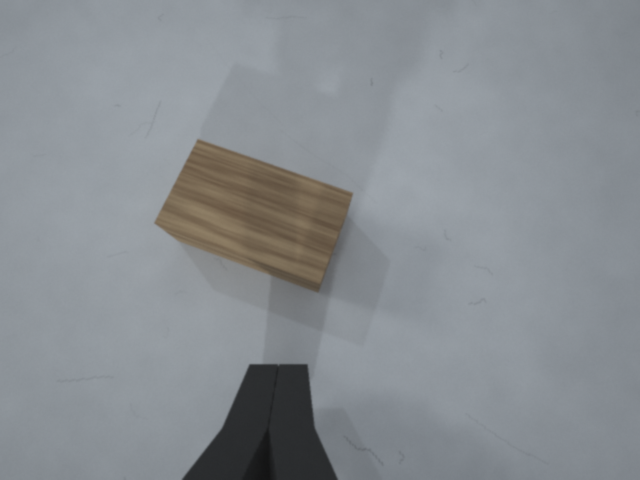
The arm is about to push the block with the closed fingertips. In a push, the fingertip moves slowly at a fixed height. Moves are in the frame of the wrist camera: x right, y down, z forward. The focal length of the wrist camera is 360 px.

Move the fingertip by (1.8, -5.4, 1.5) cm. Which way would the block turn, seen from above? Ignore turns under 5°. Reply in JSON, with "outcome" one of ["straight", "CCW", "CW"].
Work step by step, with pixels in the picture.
The push goes from (279, 396) to (333, 230).
In the picture, it goes mostly up.
The center of mass is at (260, 218).
The push's line passes right of the center of mass.
Pushing up, right of the center of mass, turns it counterclockwise.
Answer: {"outcome": "CCW"}

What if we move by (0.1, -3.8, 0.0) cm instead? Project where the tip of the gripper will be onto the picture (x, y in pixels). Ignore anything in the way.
(282, 279)

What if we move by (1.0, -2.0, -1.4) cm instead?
(307, 347)
